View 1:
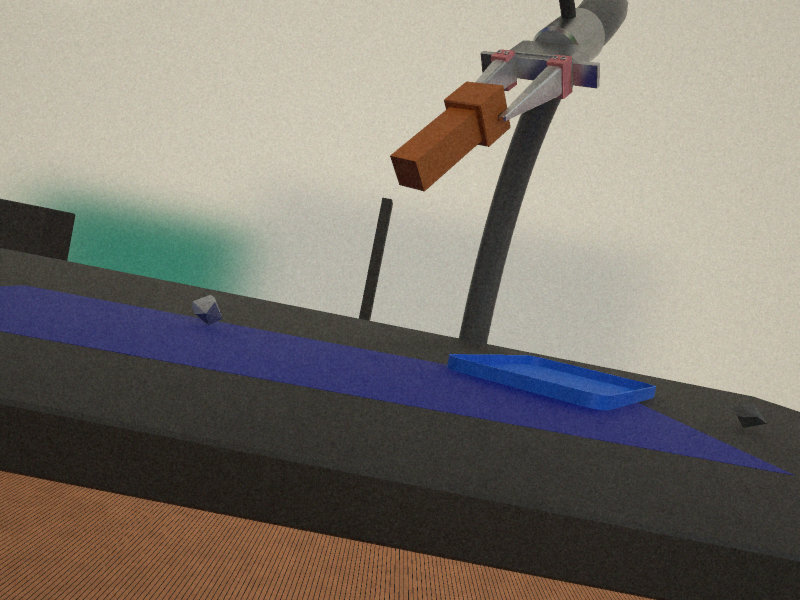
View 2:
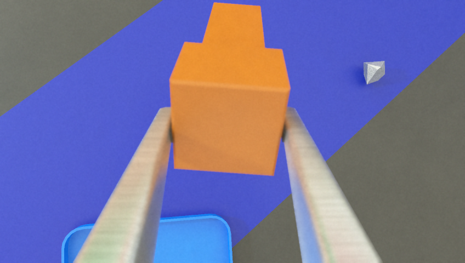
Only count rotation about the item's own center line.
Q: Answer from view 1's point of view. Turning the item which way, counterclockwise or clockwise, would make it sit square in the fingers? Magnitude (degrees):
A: clockwise, 3 degrees
